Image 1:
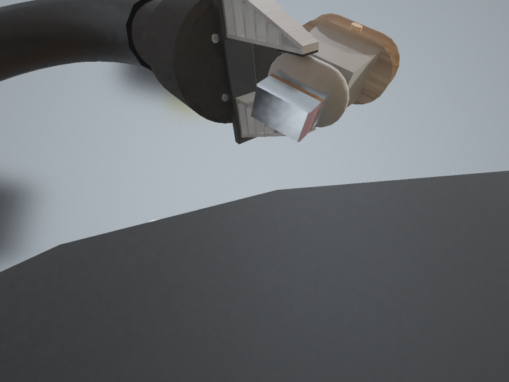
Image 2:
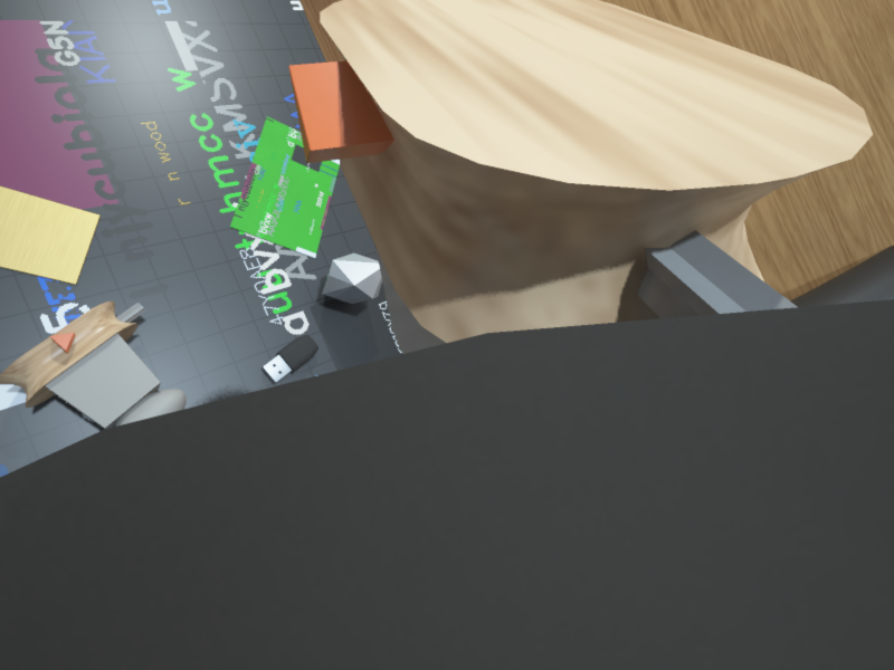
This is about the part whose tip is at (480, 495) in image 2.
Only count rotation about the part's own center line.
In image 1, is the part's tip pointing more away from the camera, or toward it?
Toward

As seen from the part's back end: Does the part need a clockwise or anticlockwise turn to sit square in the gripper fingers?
Clockwise

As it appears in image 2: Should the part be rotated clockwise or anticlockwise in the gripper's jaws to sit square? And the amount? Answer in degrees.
Clockwise, 19°
